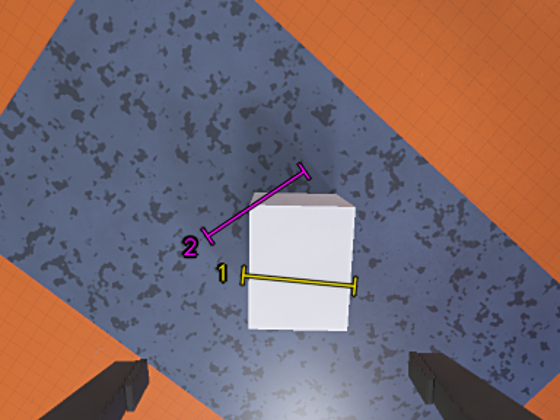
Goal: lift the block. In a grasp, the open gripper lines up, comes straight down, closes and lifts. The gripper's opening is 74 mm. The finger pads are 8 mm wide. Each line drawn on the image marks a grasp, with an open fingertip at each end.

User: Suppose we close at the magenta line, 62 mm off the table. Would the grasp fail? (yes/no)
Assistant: yes
